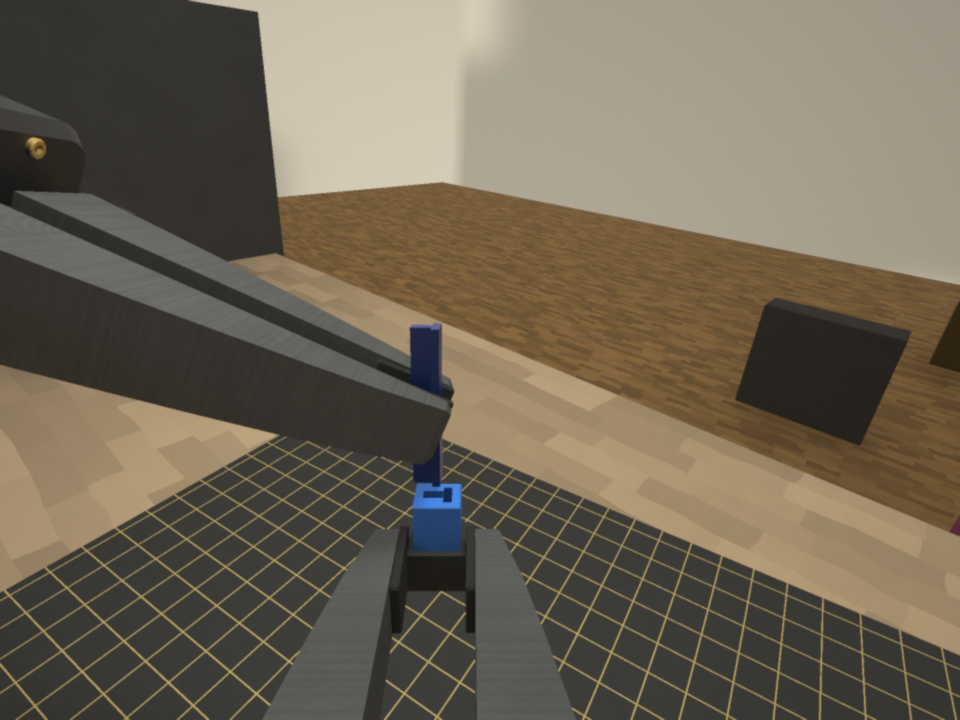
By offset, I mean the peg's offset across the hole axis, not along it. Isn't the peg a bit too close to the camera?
No
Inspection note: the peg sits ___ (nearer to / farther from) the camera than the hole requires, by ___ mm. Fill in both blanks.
Farther from, 2.6 mm
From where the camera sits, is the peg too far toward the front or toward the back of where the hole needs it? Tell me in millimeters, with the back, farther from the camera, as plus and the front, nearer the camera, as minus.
+2.6 mm
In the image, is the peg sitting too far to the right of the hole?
No
